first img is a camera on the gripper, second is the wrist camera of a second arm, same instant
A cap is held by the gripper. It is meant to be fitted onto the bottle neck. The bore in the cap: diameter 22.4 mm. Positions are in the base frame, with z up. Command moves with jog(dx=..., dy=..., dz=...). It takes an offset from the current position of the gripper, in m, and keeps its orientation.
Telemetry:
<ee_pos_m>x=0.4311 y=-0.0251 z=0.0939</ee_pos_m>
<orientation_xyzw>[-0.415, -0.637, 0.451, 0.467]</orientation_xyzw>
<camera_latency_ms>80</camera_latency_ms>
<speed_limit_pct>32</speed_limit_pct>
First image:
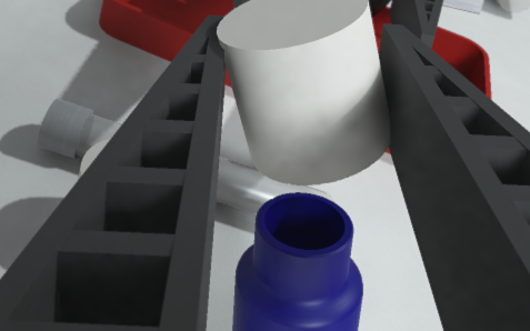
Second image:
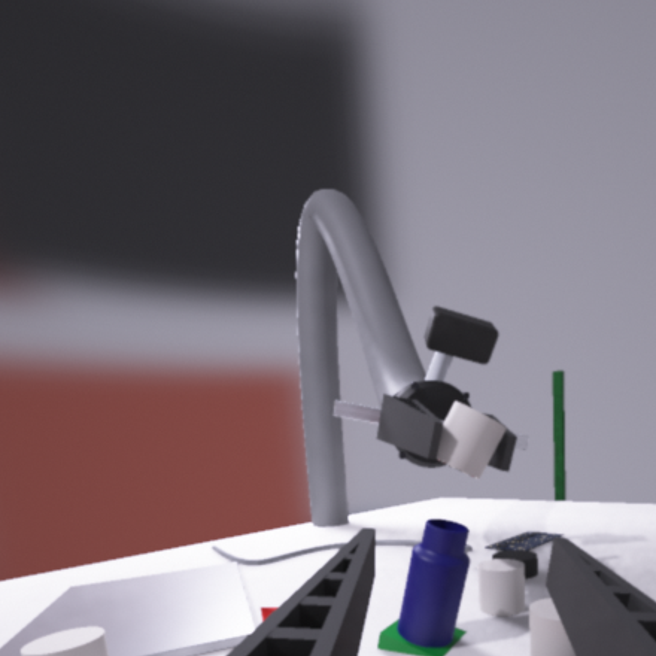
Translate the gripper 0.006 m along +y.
jog(dx=0.0000, dy=0.0060, dz=0.0000)
